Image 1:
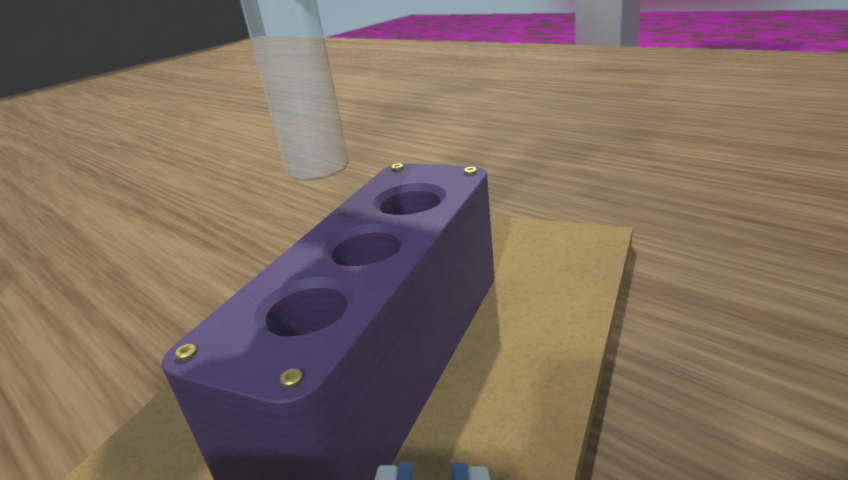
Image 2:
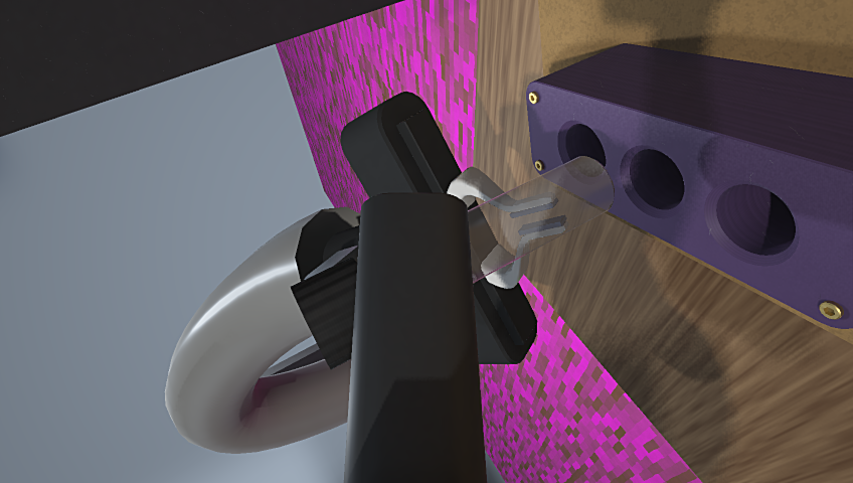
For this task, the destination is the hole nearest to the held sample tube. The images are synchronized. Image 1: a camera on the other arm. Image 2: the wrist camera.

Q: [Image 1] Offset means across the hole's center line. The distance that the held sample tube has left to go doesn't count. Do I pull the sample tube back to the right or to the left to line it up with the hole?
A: right
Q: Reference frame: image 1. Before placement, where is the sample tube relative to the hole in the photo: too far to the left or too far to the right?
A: It's too far to the left.
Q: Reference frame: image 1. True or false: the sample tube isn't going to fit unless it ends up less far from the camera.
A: True
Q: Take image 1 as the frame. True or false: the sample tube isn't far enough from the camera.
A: False
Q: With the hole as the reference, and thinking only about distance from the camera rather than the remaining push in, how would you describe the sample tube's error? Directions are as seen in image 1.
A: Further from the camera than the target
